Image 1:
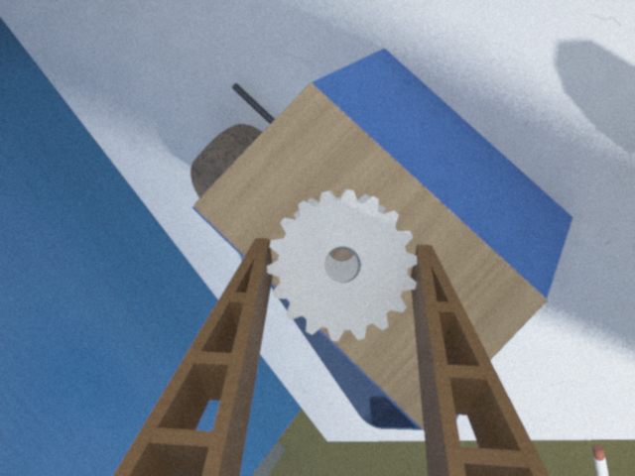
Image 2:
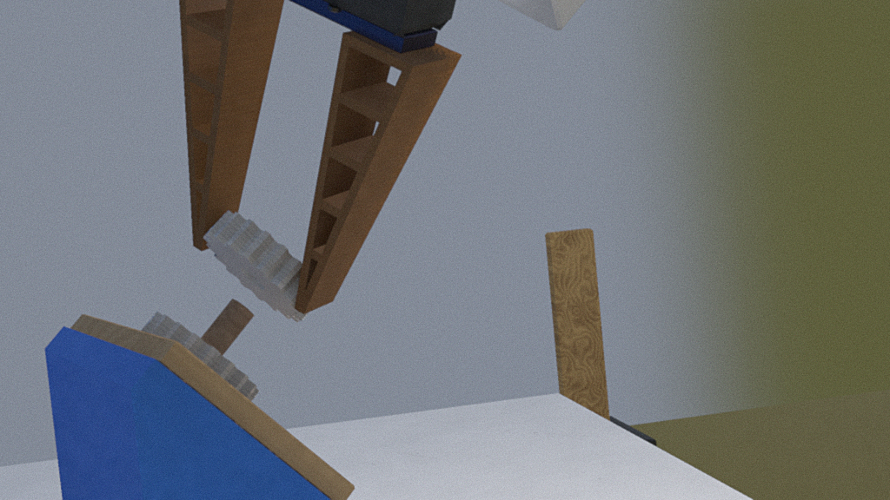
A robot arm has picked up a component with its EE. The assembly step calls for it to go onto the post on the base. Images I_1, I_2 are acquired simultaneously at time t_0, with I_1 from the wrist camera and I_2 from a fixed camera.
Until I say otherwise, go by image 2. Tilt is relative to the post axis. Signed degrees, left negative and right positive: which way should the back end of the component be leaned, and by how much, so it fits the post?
-4°
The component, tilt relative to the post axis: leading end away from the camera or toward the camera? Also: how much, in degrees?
toward, 1°
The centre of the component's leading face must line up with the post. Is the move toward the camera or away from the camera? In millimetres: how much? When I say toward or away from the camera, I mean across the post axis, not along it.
away, 6.3 mm
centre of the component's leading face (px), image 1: [340, 265]
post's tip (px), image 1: [341, 245]
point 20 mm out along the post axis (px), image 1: [341, 243]
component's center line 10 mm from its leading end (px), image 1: [342, 264]
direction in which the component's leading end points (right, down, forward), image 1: [0.01, 0.08, 1.00]
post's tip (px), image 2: [243, 307]
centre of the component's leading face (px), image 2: [252, 278]
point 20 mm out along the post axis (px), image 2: [274, 268]
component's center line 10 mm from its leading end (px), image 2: [269, 260]
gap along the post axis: 10.1 mm
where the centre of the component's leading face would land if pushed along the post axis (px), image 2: [236, 299]
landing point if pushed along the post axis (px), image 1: [341, 265]
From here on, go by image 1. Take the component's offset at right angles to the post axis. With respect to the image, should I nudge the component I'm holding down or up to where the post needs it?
up
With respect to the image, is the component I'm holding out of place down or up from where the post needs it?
down
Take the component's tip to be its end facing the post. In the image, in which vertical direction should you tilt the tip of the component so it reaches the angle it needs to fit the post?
Up
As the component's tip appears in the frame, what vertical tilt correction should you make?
Tip tilted up
